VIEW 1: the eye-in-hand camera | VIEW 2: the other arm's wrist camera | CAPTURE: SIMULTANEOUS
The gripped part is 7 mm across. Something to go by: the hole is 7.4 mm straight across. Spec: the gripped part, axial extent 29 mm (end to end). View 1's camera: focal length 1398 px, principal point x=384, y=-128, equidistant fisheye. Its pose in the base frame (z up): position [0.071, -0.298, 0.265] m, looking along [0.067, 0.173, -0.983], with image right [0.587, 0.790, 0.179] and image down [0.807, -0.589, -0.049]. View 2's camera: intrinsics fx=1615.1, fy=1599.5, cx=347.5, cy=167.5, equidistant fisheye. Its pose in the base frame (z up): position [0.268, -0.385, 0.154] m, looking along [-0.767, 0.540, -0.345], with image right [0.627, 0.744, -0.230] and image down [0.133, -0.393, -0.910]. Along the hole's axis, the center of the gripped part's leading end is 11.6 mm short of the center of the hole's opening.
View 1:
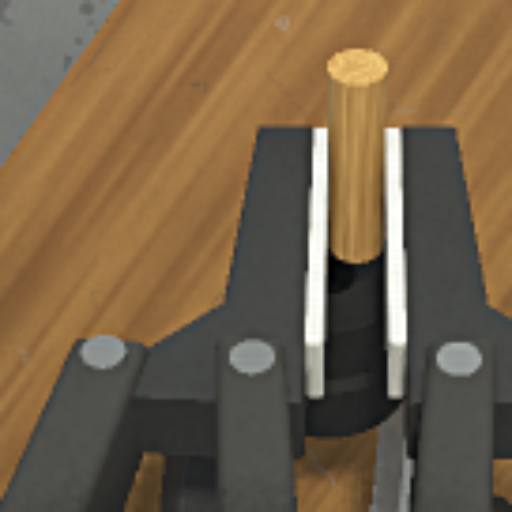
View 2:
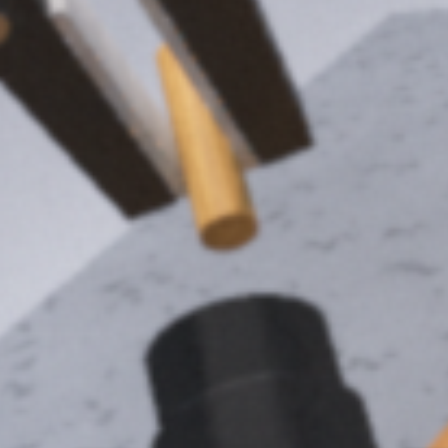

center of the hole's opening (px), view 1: x=329, y=274
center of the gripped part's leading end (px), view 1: x=356, y=244
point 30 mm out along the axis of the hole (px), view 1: x=331, y=114
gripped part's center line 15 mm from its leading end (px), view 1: x=356, y=157
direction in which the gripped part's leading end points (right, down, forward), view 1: [-0.02, 0.87, 0.49]
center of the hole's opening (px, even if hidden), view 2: x=236, y=346
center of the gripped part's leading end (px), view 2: x=229, y=232
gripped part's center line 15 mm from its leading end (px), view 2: x=204, y=136
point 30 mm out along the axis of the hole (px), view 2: x=187, y=143
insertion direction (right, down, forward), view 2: [0.24, 0.78, -0.58]
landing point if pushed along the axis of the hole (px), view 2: x=250, y=316
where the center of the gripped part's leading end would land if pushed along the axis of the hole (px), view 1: x=354, y=301
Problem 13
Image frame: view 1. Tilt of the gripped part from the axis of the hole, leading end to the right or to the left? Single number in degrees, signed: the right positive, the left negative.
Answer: 1
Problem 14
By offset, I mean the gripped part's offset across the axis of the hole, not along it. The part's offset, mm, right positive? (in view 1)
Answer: 3.5 mm
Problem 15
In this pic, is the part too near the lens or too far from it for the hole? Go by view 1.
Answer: Too near
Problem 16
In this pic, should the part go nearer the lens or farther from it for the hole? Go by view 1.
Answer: Farther
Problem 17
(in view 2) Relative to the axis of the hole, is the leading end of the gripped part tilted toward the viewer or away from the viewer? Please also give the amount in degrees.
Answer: 3° toward
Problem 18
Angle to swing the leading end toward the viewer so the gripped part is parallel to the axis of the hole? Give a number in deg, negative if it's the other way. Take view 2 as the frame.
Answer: -3
